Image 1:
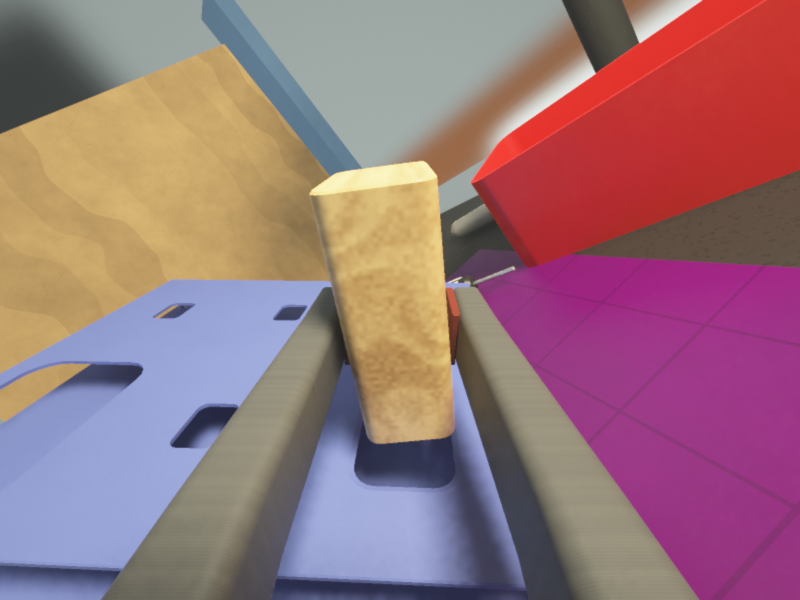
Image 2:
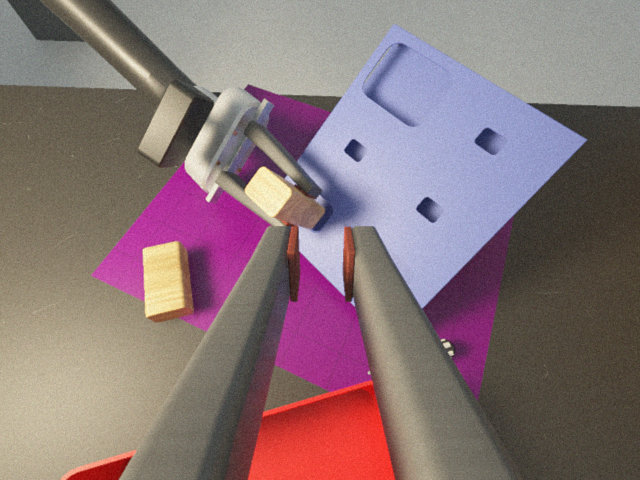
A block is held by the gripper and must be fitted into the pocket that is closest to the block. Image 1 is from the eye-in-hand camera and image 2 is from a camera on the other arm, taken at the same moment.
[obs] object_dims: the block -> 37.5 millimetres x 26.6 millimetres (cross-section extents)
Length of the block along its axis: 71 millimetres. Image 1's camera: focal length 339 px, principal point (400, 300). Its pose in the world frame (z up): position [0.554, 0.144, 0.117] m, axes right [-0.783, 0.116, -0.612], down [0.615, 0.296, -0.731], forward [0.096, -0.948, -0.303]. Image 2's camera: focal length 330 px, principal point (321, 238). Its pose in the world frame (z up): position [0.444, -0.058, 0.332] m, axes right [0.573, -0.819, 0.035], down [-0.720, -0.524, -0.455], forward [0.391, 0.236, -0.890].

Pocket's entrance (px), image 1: (405, 430)
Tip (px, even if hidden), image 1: (409, 396)
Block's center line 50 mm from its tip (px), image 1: (388, 255)
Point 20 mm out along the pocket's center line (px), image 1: (405, 383)
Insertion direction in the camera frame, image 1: [0.00, 0.91, 0.41]
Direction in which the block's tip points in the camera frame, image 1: [0.13, 0.89, 0.45]
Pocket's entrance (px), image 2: (311, 208)
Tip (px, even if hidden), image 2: (305, 209)
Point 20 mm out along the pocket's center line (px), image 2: (302, 207)
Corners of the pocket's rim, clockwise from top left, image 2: (306, 183), (335, 209), (316, 234), (288, 207)
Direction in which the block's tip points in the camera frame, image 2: [0.37, 0.12, 0.92]
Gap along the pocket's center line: 14.0 mm
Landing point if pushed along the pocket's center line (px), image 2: (311, 210)
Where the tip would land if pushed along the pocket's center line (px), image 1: (409, 427)
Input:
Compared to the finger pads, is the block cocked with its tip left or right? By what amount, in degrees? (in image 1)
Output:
Right, 7°
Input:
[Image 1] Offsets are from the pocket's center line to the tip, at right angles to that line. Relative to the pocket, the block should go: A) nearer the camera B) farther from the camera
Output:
A
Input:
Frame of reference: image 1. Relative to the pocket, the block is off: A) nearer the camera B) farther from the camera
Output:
B
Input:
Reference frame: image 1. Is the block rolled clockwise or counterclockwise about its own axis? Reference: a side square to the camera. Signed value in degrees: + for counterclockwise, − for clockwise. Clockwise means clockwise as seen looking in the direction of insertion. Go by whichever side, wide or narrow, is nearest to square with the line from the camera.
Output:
-4
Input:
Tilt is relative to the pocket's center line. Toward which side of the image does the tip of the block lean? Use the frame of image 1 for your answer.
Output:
Right
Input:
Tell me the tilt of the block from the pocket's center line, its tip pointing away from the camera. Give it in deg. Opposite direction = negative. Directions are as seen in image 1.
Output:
+2
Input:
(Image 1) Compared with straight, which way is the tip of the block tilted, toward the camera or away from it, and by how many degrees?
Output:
Away from the camera, 2°
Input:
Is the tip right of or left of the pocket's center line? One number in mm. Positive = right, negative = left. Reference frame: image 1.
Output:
+1.3
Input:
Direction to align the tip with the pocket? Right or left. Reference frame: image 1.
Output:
Left
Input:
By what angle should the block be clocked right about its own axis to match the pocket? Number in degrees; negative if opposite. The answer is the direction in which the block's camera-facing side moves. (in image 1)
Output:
-2
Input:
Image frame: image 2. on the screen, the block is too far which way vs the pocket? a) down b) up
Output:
a
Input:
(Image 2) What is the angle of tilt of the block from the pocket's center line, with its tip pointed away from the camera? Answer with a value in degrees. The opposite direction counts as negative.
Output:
+1
